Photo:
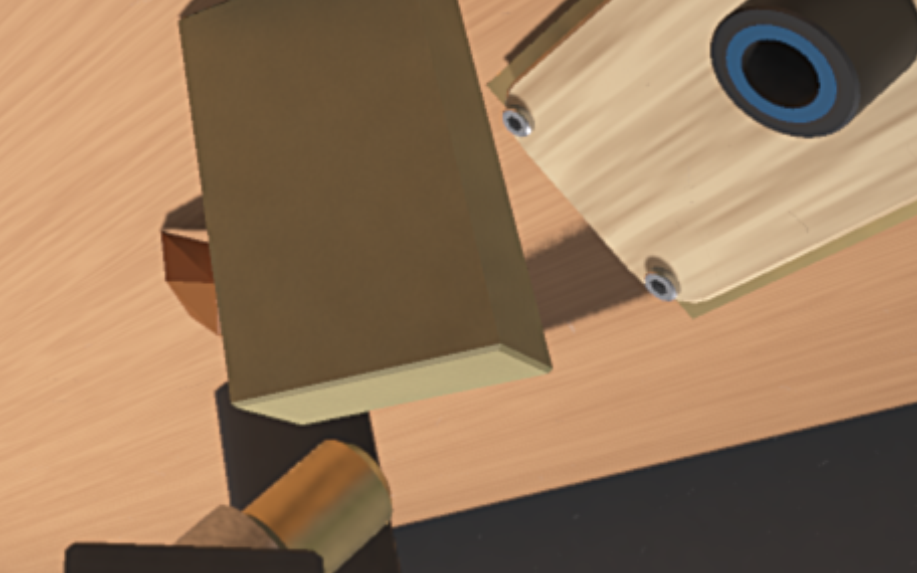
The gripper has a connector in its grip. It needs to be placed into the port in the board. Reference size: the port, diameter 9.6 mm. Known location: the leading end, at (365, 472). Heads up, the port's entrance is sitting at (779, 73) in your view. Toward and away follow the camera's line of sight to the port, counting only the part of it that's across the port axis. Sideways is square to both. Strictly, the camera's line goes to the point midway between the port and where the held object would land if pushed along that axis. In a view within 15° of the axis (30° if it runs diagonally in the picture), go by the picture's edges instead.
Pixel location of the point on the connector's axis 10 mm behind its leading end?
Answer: (291, 537)
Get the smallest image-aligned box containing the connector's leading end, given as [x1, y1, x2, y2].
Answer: [340, 444, 390, 501]
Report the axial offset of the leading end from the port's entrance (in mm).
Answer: 76.3 mm
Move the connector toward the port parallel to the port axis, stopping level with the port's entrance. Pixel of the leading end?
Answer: (797, 96)
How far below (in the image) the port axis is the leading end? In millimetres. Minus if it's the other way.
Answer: 3.2
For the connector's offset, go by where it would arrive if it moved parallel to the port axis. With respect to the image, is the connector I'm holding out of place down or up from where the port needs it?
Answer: down
